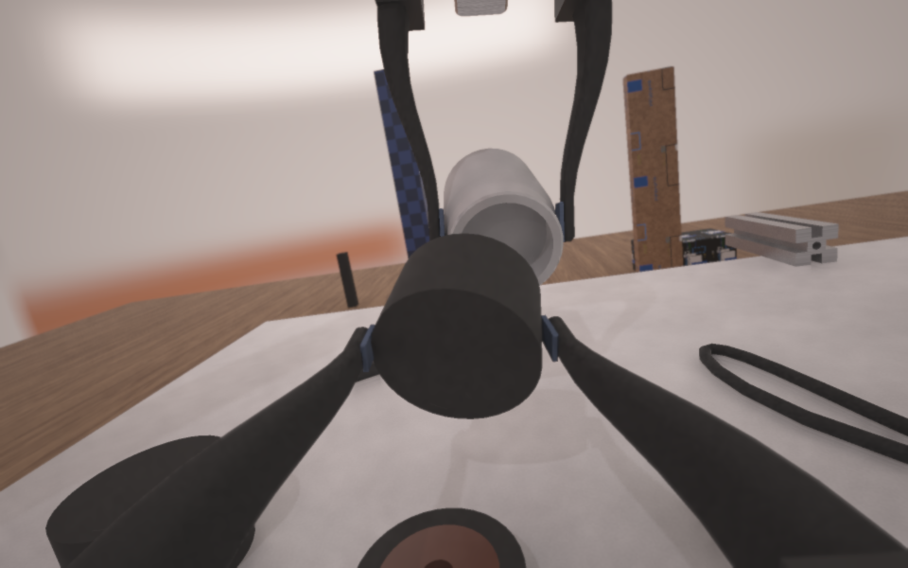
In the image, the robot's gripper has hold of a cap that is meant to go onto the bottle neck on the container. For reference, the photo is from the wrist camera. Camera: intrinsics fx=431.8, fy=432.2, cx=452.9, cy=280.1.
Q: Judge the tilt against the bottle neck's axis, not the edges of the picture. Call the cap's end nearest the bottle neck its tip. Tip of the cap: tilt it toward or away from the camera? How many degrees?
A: Away, 4°
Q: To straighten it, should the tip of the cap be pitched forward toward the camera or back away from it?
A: The tip should be pitched back away from the camera.
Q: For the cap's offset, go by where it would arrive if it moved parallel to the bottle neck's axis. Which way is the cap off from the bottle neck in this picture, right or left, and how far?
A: Left, 16.5 mm
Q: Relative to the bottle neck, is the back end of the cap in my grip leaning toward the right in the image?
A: No
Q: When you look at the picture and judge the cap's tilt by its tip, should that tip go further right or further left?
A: The tip should go further left.
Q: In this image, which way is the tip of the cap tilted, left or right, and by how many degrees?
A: Right, 11 degrees
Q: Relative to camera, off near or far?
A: Far
